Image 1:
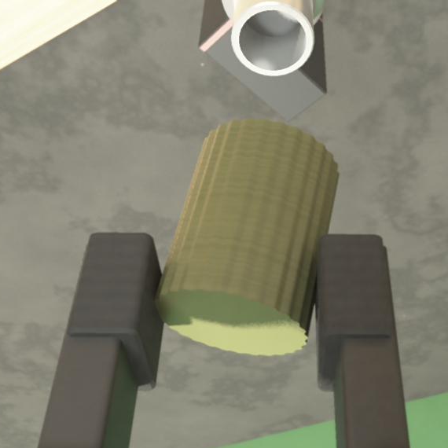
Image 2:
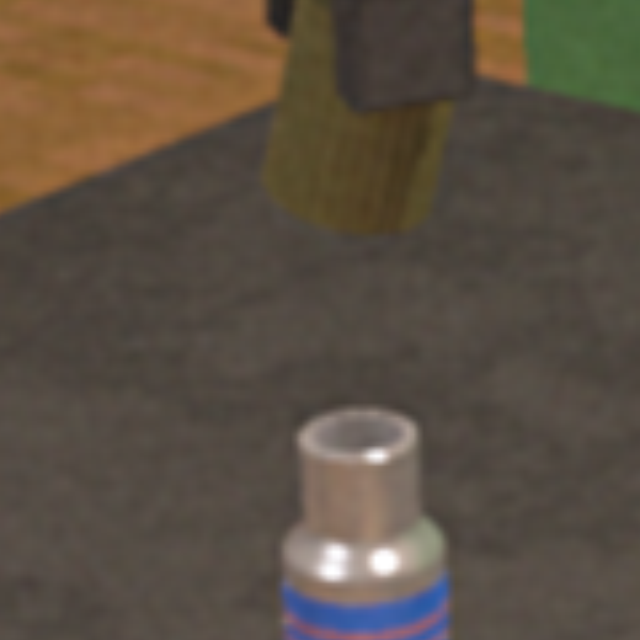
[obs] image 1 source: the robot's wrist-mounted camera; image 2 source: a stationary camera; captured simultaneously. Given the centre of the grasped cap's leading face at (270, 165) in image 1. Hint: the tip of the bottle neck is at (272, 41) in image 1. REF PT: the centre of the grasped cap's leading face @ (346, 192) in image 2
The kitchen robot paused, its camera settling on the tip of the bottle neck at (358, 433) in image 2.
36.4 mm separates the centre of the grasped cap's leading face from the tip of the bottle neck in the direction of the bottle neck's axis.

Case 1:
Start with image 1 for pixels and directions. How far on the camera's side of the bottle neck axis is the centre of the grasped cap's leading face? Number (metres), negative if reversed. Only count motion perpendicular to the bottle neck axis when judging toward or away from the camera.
0.000

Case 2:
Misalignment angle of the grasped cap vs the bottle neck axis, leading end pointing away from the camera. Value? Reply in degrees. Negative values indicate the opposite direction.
-11

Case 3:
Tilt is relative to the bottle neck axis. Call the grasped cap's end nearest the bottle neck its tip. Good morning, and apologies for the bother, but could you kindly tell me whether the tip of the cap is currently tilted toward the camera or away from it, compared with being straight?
Toward

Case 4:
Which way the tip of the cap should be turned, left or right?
It should be turned to the left.

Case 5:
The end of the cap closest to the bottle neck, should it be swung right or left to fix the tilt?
It should be swung left.

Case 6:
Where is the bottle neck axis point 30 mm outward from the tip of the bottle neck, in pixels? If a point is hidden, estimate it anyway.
(270, 140)

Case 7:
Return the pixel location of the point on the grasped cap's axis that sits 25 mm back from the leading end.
(237, 296)

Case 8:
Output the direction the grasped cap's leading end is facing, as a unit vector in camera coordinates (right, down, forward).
[0.19, -0.88, 0.43]

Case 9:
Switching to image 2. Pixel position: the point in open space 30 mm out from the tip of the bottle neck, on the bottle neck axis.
(348, 235)

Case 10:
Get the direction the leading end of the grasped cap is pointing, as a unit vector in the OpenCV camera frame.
[-0.17, 0.80, 0.58]

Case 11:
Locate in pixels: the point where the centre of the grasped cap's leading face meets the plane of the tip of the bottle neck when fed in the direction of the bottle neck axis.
(357, 433)

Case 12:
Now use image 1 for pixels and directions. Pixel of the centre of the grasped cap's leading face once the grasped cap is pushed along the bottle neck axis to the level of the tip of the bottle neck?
(273, 41)
